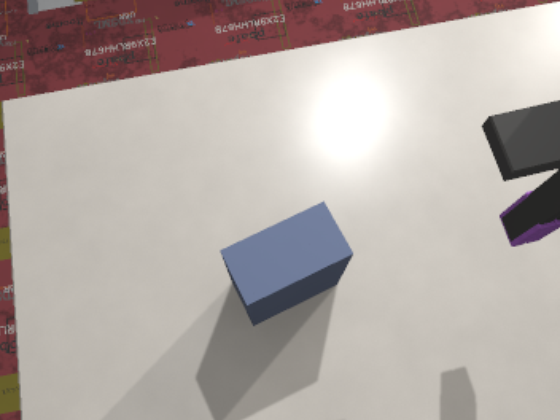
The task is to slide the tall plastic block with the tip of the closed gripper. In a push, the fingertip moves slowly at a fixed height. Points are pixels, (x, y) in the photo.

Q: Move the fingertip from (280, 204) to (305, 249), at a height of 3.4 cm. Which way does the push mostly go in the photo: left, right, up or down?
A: down

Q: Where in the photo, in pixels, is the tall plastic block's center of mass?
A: (285, 269)

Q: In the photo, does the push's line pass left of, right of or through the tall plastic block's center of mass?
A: Right of it

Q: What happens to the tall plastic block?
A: It slides, and turns clockwise by about 30° (seen from above).
